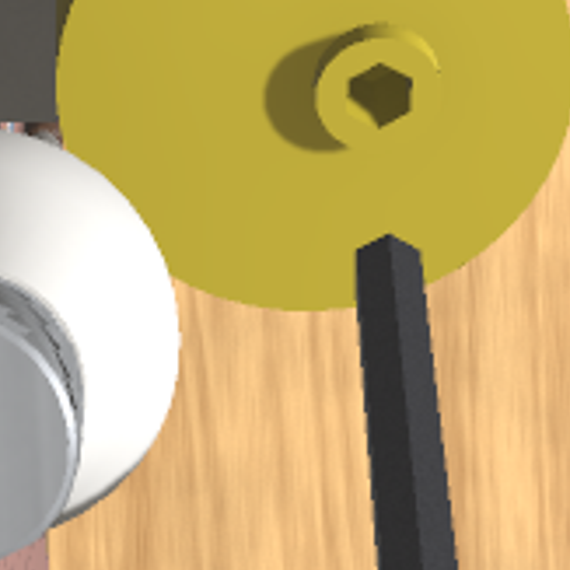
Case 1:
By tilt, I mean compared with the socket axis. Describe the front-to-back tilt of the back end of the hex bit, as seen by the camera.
Leaning toward the camera
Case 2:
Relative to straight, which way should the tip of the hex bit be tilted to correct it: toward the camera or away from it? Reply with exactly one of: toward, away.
toward
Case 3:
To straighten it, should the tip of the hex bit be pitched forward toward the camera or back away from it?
The tip should be pitched forward toward the camera.
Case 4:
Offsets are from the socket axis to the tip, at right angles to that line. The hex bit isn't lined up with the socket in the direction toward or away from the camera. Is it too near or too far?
Too far
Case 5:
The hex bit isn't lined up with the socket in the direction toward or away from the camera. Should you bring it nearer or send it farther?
Nearer
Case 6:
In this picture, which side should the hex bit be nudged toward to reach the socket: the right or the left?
It should be nudged toward the right.
